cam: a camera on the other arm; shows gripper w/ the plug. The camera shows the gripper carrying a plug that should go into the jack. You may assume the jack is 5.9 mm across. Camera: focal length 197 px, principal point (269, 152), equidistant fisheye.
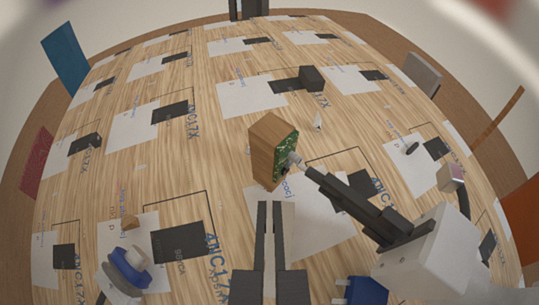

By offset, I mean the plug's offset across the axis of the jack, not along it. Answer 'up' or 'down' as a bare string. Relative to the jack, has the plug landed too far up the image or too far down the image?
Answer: down
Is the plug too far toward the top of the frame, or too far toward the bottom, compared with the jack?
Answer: Too far toward the bottom
